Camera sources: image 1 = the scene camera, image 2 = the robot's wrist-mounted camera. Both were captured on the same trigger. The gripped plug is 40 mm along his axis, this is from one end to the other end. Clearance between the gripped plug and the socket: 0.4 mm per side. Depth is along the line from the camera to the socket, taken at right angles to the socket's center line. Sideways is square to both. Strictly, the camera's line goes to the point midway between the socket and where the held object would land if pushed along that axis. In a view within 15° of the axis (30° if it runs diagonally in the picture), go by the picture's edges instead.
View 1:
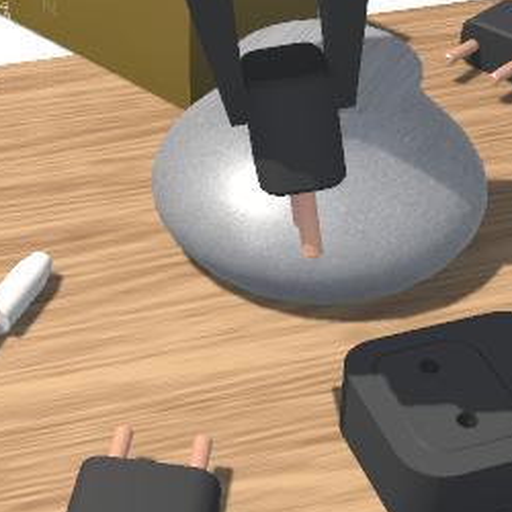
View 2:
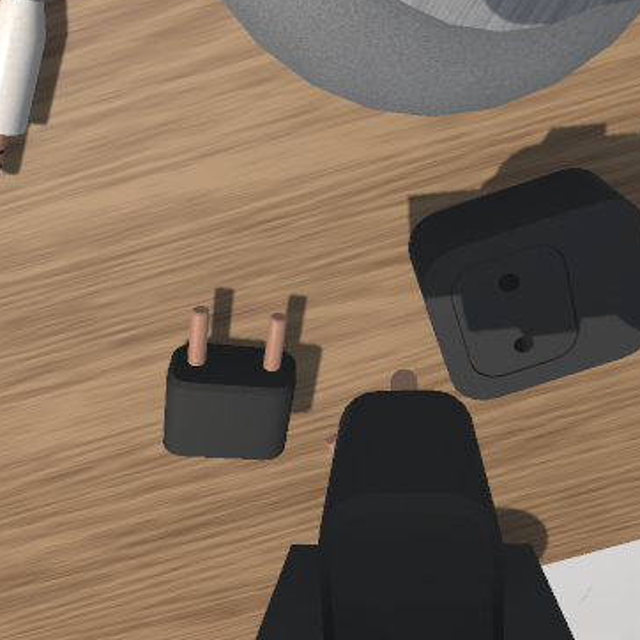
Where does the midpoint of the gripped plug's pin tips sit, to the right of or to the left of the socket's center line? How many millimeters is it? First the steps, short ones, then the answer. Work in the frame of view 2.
Leading end at [405, 433], socket at [516, 314]
Gap along the axis ≈ 40.3 mm
Pushed straight in, it lands at [376, 299]
Its miss has a component of 124.2 px to the left
Scale that way ≈ 4.27 px/mm
Offset = 124.2 / 4.27 = 29.1 mm
Answer: left, 29.1 mm

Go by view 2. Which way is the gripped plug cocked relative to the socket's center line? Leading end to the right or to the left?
right

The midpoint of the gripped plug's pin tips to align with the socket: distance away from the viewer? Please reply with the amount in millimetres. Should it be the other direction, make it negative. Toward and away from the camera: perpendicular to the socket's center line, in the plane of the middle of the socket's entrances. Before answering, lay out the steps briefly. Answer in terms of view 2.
View 2: leading end at [405, 433], socket at [516, 314]
View 1: leading end at [308, 239], socket at [447, 392]
Let g be the gap along the axis, d the offset away from view 2's camera, and s the offset to the right in view 2
s ≈ -29.1 mm
In view 2 it looks 8.5 mm out along the axis: 0.65 g + 0.75 d + 0.12 s = 8.5
In view 1 it looks 27.9 mm out along the axis: 0.74 g - 0.54 d + 0.41 s = 27.9
Solving: g = 40.1 mm, d = -18.8 mm
Answer: 18.8

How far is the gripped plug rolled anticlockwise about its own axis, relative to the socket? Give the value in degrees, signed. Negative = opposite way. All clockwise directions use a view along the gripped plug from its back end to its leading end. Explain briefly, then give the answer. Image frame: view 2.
Across its leading end, its midline runs from [393, 433] to [418, 433]
Matched to the socket, that would run from [393, 436] to [417, 430]
So it's rolled about 16° clockwise
Answer: -16

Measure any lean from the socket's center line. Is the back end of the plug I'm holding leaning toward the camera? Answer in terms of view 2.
Yes.
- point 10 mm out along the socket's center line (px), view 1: [452, 361]
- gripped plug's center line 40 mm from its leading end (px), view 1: [283, 63]
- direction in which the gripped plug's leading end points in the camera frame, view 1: [0.16, 0.93, 0.34]
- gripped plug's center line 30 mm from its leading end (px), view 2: [410, 569]
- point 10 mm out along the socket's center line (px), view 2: [531, 340]
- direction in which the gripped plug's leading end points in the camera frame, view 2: [0.05, -0.16, 0.99]
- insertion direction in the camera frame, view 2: [-0.11, -0.43, 0.90]
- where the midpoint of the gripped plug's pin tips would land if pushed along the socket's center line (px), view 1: [300, 375]
